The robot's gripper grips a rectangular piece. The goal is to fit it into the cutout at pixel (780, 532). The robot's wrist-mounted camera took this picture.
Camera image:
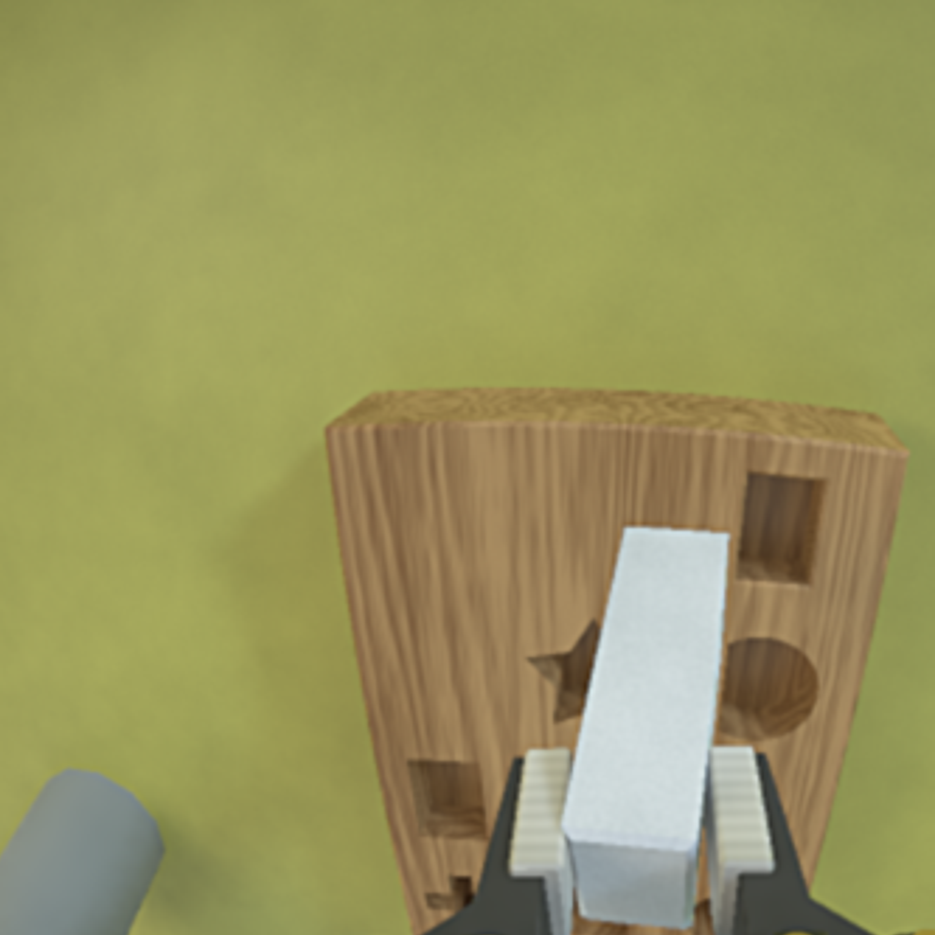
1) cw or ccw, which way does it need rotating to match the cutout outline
cw

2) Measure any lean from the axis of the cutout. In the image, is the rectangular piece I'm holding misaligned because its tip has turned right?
Yes

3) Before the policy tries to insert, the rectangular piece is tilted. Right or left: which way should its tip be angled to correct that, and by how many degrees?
Left, 8 degrees

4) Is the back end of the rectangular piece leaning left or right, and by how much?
Left, 8°

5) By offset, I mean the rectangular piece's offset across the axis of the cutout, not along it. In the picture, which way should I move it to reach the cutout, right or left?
right

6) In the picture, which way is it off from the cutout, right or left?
left

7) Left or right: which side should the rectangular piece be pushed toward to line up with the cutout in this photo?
right

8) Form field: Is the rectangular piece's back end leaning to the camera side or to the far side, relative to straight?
The back end leans 17° to the far side.

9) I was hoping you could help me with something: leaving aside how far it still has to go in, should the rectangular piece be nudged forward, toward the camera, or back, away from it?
back

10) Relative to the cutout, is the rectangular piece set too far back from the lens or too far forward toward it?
Too far forward toward the lens, 10.8 mm.
